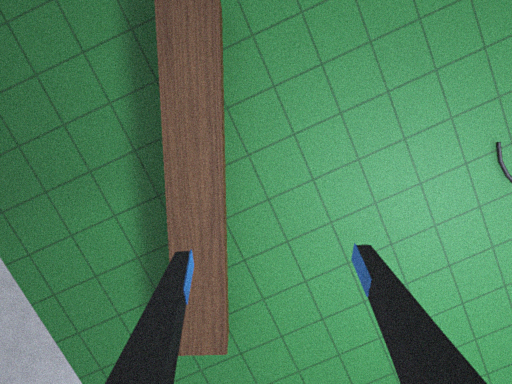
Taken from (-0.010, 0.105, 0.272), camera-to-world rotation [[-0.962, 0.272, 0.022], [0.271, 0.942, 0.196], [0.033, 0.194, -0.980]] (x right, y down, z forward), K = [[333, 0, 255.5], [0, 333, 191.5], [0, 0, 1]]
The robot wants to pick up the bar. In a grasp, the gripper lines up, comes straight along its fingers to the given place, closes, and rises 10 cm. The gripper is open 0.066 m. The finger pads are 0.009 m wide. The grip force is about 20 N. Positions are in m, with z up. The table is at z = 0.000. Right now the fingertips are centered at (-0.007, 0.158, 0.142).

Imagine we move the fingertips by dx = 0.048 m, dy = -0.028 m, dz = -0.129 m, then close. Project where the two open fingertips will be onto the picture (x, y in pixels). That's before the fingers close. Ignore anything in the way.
(147, 177) and (232, 174)

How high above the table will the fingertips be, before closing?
0.013 m

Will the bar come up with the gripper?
Yes.
